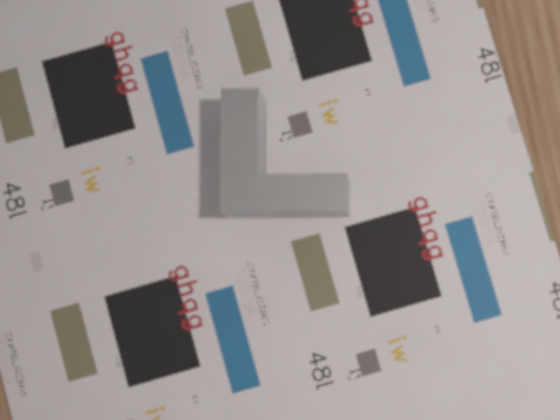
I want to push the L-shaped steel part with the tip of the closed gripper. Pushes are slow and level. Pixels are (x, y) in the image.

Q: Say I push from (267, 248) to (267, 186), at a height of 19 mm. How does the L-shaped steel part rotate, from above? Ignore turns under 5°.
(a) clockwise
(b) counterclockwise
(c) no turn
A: c
